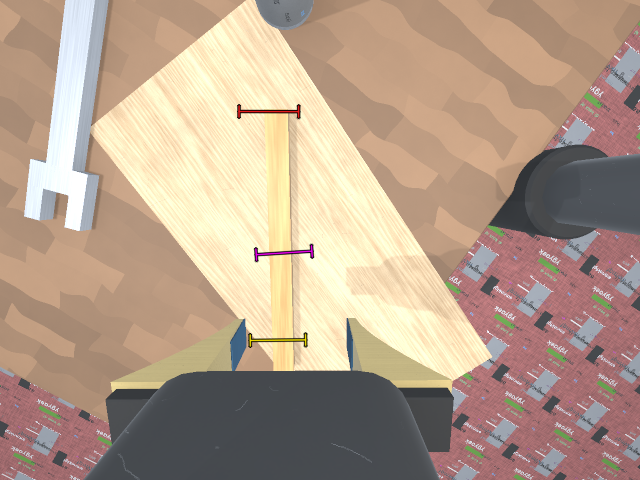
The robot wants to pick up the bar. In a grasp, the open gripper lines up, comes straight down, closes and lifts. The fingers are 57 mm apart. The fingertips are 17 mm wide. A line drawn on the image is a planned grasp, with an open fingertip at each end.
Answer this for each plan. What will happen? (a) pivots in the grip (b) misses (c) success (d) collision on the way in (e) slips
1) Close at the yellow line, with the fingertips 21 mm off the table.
b
